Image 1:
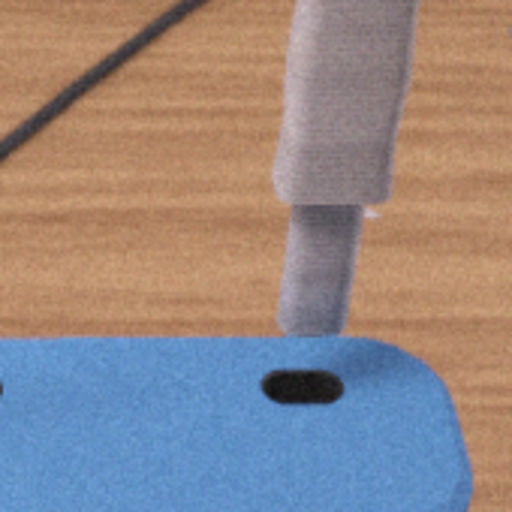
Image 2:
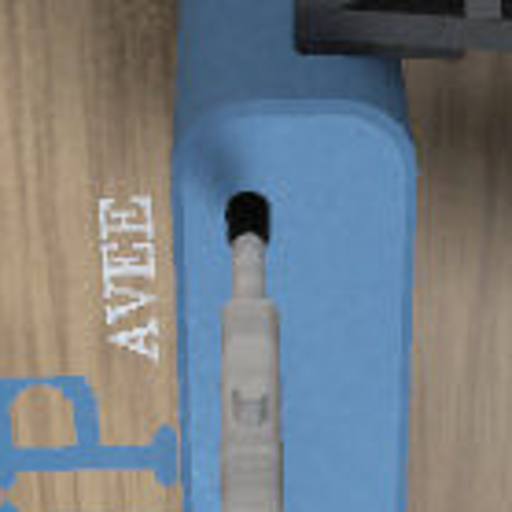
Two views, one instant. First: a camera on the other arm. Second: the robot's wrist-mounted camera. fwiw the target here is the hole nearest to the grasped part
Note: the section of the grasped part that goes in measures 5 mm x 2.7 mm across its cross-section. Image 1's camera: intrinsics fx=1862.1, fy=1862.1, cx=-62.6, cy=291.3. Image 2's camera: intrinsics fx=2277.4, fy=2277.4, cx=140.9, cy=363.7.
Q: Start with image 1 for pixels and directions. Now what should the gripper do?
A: It's lined up and straight, so push it straight in.
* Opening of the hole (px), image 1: (302, 386)
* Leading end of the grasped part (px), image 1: (311, 324)
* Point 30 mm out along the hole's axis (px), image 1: (350, 49)
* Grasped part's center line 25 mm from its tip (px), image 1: (353, 32)
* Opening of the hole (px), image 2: (248, 222)
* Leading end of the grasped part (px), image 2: (249, 258)
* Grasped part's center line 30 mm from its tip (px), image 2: (251, 465)
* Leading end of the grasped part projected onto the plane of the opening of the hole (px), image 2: (248, 222)
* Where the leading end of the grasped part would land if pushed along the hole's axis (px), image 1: (302, 386)
